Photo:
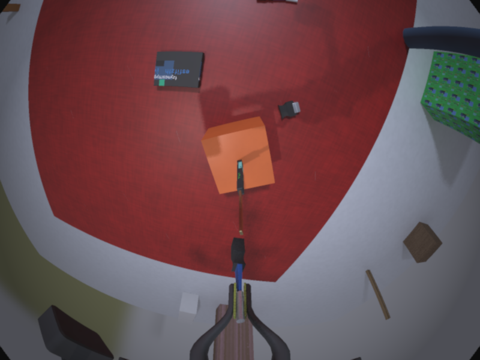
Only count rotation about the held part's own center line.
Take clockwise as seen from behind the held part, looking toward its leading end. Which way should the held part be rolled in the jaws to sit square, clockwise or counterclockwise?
counterclockwise
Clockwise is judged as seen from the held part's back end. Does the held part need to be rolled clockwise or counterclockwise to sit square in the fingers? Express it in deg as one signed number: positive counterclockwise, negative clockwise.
12
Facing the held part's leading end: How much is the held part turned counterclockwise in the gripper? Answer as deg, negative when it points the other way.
12
